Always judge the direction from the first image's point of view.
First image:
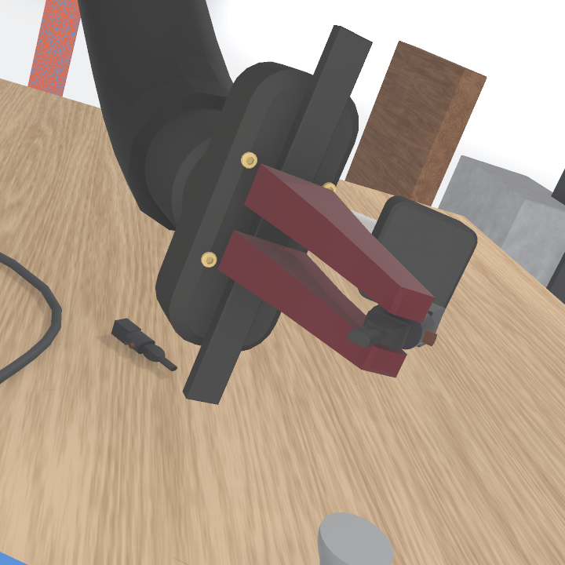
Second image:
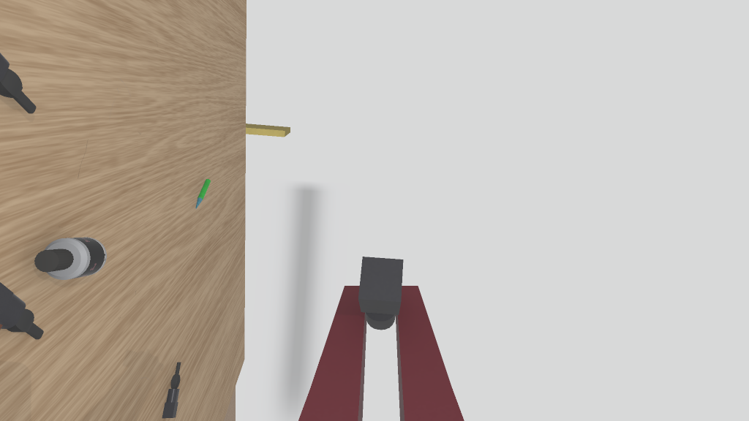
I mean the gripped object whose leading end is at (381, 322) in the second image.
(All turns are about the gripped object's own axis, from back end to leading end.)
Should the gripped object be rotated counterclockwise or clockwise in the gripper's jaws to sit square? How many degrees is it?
Clockwise, 4°
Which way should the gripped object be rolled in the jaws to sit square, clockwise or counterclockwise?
Clockwise
